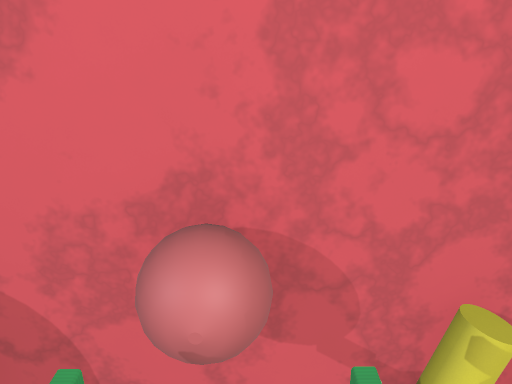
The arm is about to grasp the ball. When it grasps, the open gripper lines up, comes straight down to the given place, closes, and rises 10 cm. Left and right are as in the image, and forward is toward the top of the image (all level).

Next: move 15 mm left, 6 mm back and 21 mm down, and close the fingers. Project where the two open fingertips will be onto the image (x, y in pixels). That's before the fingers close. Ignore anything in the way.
(71, 349) and (295, 347)

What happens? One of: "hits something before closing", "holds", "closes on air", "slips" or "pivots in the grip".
closes on air

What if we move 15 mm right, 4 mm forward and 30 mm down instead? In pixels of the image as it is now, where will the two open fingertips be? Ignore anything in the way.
(154, 312) and (371, 310)

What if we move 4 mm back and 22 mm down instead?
(111, 345) and (335, 343)

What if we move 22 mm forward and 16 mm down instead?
(95, 294) and (344, 291)

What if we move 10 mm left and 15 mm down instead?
(75, 350) and (312, 348)

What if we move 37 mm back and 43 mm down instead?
(137, 370) and (321, 368)
